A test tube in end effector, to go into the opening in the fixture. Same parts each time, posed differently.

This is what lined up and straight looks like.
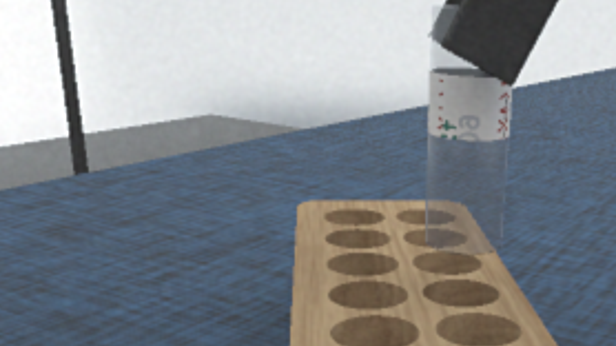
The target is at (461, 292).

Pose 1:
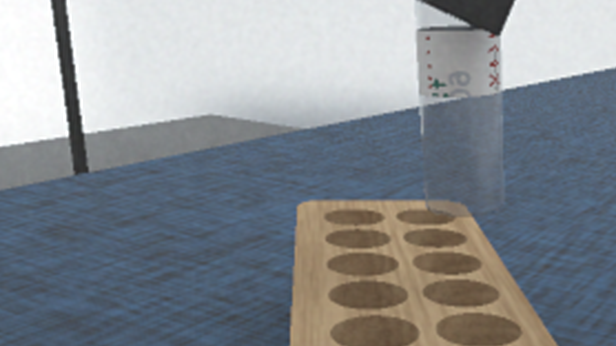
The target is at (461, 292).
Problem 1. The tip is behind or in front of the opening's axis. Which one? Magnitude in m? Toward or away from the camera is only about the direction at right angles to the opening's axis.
0.000 m

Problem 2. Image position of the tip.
(465, 207)

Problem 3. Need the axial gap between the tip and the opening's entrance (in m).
0.025

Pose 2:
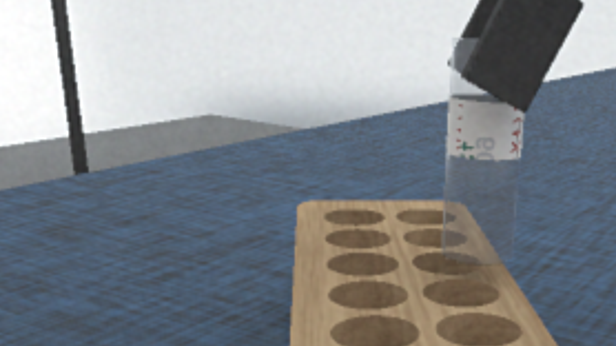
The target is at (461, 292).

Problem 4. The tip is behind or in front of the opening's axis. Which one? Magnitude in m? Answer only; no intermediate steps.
0.017 m behind

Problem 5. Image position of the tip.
(477, 256)

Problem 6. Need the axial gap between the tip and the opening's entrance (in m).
0.005

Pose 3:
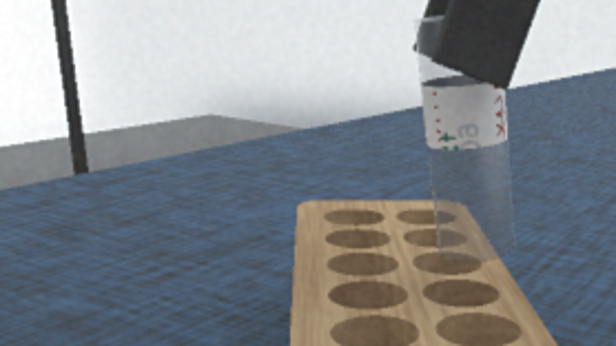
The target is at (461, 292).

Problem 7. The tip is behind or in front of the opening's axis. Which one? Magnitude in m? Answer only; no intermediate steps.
0.000 m

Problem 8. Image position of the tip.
(477, 250)

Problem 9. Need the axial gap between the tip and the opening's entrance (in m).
0.012

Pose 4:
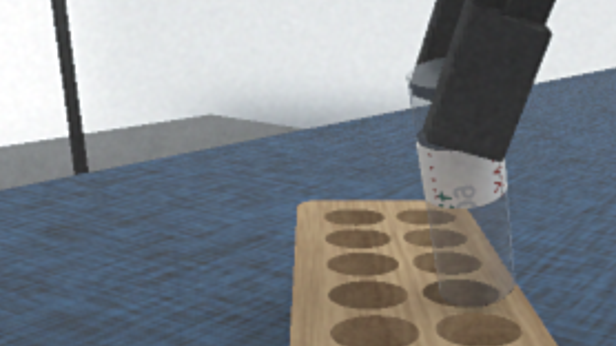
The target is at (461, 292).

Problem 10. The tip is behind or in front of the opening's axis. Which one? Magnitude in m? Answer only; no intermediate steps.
0.003 m in front

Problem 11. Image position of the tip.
(477, 287)

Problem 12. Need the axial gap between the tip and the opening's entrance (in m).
0.003

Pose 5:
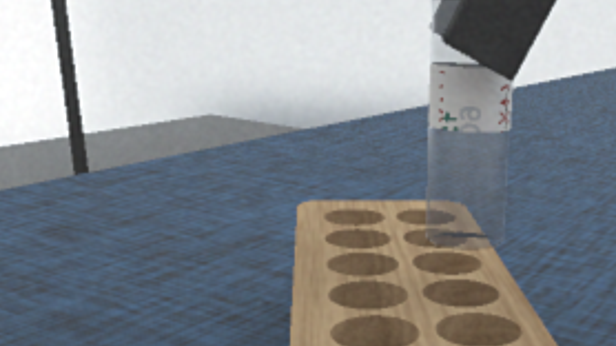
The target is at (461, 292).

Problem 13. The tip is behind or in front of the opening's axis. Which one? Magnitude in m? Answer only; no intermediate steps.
0.002 m in front

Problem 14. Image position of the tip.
(464, 240)

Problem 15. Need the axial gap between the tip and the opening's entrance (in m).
0.016

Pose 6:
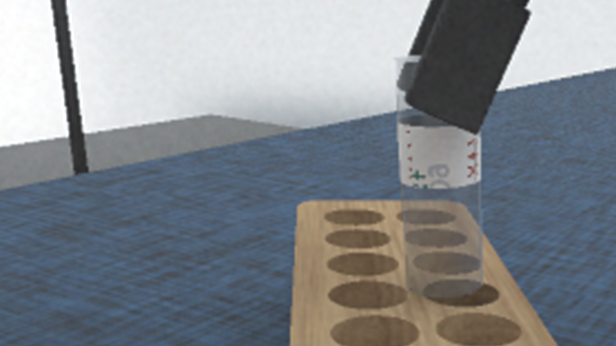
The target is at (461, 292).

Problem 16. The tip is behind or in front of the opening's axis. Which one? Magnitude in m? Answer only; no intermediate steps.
0.002 m in front

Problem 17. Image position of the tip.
(444, 287)

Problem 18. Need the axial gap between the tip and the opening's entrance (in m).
0.002

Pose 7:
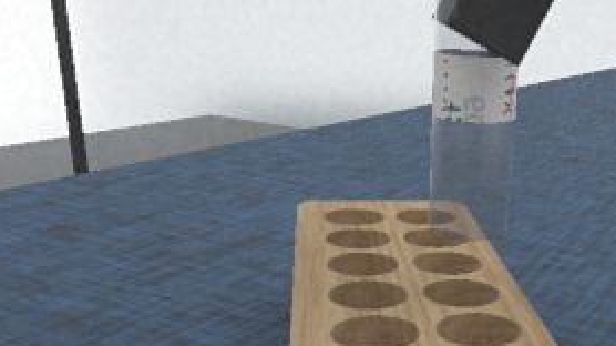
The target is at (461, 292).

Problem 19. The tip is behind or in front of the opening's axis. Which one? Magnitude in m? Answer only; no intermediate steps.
0.003 m in front

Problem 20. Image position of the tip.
(467, 230)

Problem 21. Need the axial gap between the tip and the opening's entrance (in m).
0.019
